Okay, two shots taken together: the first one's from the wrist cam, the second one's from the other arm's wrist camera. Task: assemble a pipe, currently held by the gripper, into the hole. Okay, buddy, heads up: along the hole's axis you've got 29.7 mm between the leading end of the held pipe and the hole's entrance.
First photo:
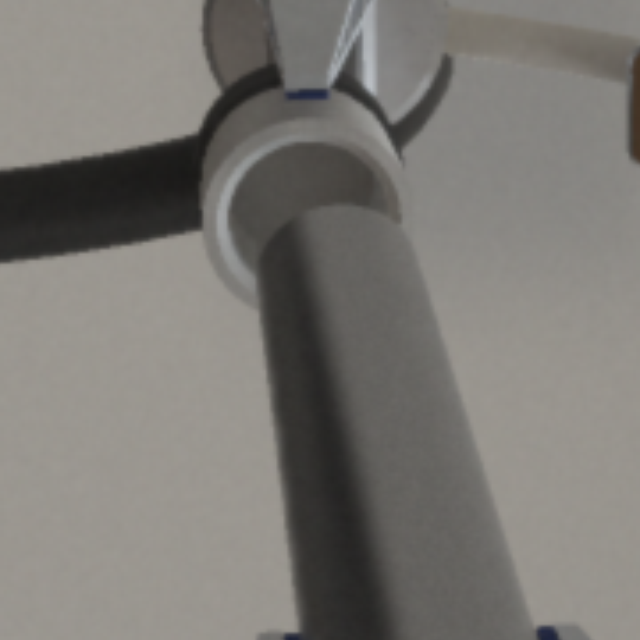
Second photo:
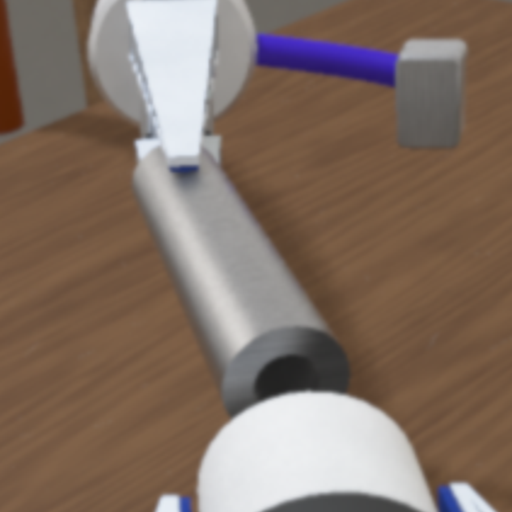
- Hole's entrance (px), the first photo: (308, 223)
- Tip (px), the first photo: (337, 278)
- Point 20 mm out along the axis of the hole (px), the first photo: (316, 258)
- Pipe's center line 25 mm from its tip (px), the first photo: (355, 361)
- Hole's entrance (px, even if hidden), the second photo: (307, 485)
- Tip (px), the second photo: (286, 383)
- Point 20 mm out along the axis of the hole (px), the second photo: (293, 421)
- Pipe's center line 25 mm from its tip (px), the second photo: (253, 323)
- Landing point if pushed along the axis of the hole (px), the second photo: (306, 473)
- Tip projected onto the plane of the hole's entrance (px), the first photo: (323, 223)
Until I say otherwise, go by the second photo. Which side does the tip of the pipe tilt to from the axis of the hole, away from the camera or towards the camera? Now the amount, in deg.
3.0° away
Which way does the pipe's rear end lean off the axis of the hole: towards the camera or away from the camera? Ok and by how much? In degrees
3.0° towards
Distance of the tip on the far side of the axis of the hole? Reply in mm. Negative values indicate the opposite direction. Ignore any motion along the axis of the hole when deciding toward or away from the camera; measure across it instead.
-2.5
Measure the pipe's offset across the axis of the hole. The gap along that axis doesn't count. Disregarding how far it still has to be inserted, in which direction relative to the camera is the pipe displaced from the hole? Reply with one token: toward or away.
toward
